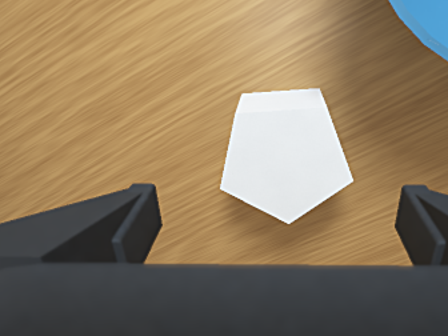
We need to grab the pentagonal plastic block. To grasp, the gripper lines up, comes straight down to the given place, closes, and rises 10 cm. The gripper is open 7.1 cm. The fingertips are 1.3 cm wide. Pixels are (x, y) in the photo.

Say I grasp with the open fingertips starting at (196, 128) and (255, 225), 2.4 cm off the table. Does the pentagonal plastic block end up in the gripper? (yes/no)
no
